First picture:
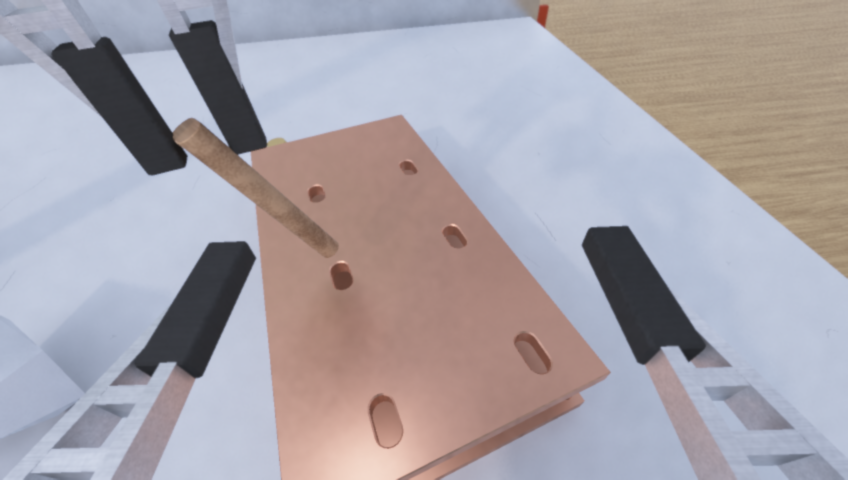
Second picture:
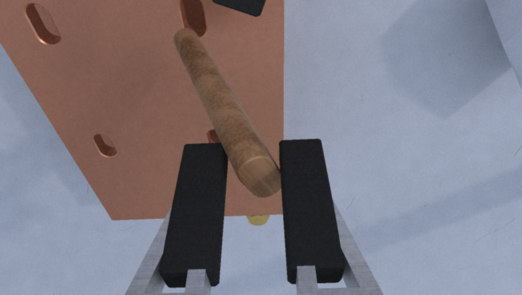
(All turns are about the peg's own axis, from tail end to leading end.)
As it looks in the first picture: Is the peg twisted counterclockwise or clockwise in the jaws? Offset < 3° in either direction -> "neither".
counterclockwise

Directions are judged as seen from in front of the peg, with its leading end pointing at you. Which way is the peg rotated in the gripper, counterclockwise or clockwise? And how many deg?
clockwise, 23°

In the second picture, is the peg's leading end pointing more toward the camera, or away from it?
away
